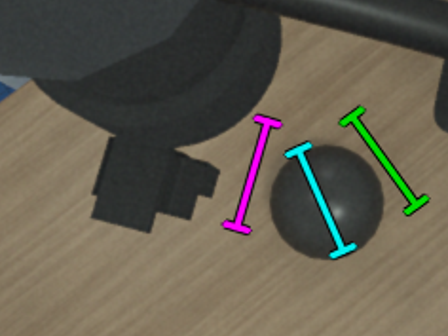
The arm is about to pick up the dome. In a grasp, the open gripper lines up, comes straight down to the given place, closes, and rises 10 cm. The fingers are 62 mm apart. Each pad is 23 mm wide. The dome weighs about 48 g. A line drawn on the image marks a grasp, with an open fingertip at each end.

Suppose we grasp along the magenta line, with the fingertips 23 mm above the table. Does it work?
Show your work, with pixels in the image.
Open fingertips: (236, 227) and (267, 121)
Way in: clear.
Between the pads: nothing. They close 7 mm to the side of it.
Answer: No
